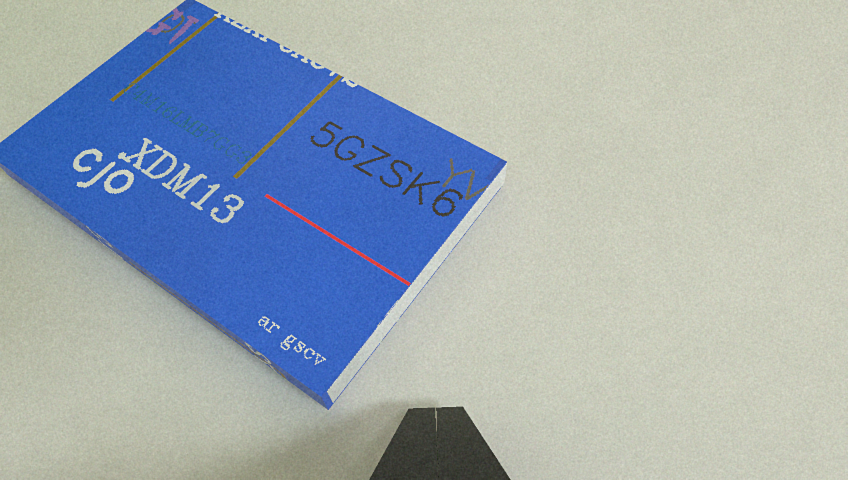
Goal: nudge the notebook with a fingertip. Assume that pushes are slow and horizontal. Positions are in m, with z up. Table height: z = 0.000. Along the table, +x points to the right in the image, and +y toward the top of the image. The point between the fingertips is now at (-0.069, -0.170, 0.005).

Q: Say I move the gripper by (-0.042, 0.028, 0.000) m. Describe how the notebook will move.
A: It slides, and turns clockwise by about 10° (seen from above).

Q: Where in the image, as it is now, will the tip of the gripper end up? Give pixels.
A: (288, 320)

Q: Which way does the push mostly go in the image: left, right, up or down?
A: left

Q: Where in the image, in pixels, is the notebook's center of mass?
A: (247, 168)
